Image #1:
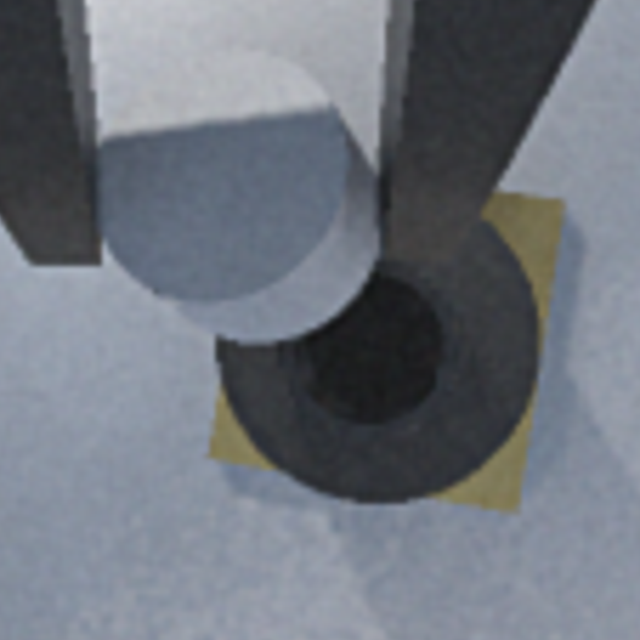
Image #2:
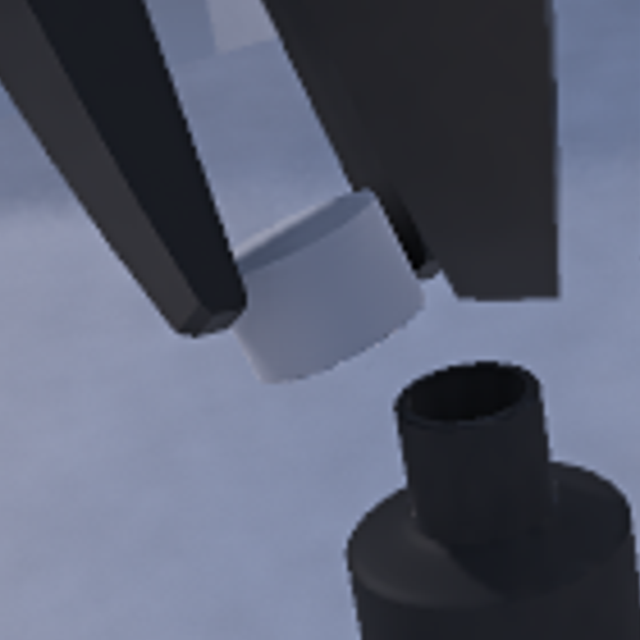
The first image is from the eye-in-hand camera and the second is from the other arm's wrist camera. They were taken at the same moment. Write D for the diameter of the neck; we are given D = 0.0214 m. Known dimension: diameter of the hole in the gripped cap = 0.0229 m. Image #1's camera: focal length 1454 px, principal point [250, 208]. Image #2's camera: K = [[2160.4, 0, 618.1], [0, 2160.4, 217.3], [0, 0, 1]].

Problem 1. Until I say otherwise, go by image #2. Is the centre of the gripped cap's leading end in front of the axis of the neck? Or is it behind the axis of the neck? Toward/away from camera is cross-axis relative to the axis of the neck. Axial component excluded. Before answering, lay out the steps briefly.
Leading end at [342, 337], neck at [467, 393]
Gap along the axis ≈ 8.8 mm
Pushed straight on, it lands at [352, 391]
Its miss has a component of 21.4 px away from the viewer
Scale that way ≈ 2.95 px/mm
Offset = 21.4 / 2.95 = 7.3 mm
=> behind
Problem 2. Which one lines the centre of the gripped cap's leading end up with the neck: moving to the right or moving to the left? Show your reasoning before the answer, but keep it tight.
Leading end at [342, 337], neck at [467, 393]
Gap along the axis ≈ 8.8 mm
Pushed straight on, it lands at [352, 391]
Its miss has a component of 112.6 px to the left
Scale that way ≈ 6.9 px/mm
Offset = 112.6 / 6.9 = 16.3 mm
=> right
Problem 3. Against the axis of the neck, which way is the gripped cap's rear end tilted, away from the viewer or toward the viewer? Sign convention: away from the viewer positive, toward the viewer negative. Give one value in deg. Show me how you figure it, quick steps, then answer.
If it were straight, the gripped cap would be seen about 66° from end-on
It's seen about 76° from end-on
Its rear end leans 76 - 66 = 10° away from the viewer, so its leading end points toward the viewer
=> +10
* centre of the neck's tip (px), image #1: [368, 348]
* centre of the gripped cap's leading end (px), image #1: [265, 224]
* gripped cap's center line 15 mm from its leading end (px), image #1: [223, 179]
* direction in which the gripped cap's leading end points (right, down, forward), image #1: [0.30, 0.31, 0.90]
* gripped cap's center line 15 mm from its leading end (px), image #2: [296, 247]
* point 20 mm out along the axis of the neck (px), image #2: [447, 267]
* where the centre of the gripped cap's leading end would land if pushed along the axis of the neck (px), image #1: [273, 227]
